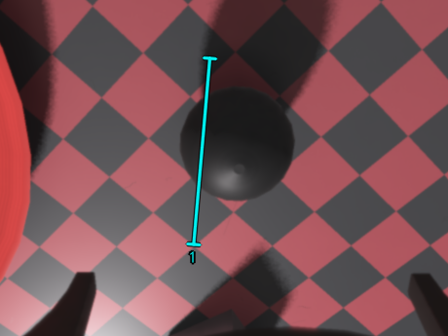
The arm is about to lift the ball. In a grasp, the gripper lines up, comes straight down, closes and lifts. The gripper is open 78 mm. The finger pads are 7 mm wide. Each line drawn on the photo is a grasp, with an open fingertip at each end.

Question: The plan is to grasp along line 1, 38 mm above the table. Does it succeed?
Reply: No.
